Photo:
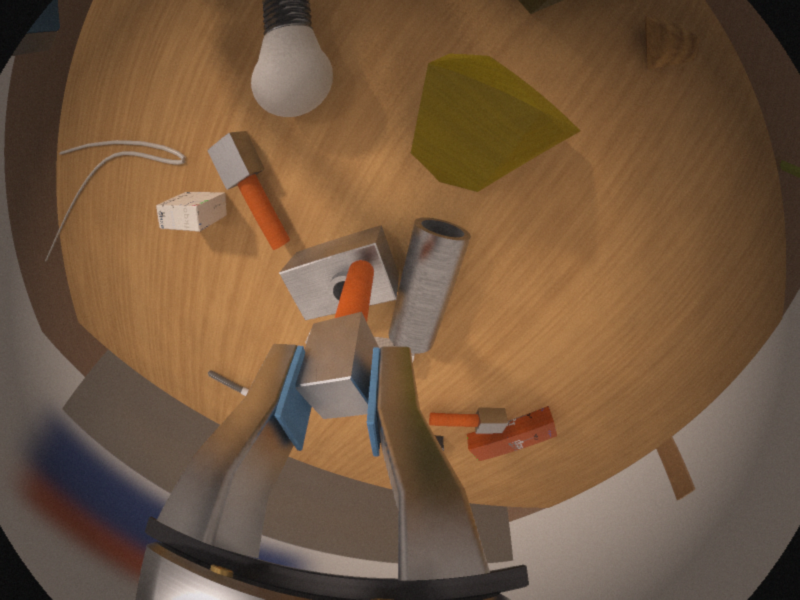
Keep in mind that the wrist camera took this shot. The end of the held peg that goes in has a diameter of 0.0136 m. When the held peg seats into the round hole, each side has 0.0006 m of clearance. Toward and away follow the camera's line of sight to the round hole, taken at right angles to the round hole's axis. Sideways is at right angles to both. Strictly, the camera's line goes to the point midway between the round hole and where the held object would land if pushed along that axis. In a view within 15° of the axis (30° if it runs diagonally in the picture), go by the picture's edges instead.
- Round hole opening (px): (345, 292)
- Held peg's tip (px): (361, 271)
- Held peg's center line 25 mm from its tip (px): (355, 299)
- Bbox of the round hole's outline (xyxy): [332, 281, 357, 302]
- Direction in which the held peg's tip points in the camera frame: [0.00, -0.58, 0.81]
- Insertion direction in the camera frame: [0.05, -0.55, 0.83]
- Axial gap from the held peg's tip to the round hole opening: 3.2 mm
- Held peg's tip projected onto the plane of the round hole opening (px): (362, 268)
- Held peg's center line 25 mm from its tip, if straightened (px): (352, 297)
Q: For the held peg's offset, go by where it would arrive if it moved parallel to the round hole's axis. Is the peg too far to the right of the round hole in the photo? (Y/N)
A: Y
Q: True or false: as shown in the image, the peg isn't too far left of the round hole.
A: True
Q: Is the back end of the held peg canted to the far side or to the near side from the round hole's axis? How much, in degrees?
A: 1° to the far side
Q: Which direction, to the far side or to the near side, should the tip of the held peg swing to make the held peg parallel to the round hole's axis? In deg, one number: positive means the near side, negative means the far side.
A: -1
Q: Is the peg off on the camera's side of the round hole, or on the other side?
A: the camera's side
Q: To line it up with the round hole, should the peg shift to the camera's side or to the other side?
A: the other side
